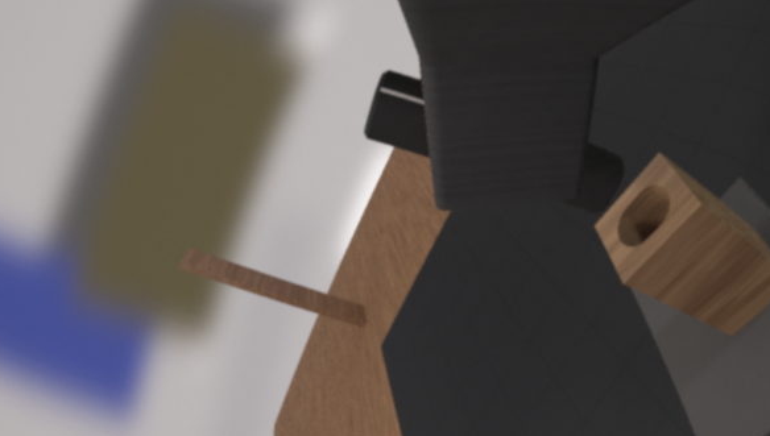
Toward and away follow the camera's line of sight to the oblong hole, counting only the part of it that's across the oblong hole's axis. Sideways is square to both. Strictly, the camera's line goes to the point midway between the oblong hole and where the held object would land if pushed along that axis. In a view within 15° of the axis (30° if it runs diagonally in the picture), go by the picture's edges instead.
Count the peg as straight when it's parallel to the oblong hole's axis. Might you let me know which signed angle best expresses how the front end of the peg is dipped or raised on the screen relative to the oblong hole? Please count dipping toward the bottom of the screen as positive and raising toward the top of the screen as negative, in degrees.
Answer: -8.0°
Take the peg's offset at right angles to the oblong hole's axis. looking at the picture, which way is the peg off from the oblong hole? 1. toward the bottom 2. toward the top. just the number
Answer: 2
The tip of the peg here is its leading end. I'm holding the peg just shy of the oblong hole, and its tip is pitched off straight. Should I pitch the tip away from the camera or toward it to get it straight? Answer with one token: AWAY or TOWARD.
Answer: AWAY
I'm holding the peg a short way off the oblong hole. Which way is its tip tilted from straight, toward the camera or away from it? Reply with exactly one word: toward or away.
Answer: toward
